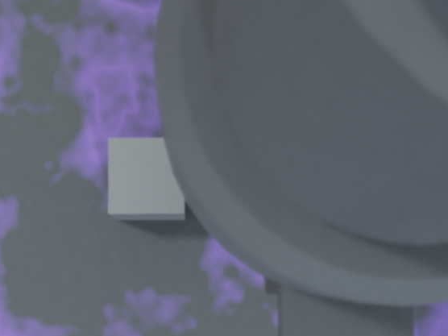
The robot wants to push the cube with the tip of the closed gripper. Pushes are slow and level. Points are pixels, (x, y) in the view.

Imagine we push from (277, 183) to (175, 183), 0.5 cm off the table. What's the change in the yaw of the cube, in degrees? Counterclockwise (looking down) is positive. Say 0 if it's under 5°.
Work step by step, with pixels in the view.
In the view, it goes mostly left.
The center of mass is at (148, 180).
The push's line passes through the center of mass.
Pushing left, through the center of mass, slides it with almost no turn.
Answer: 0
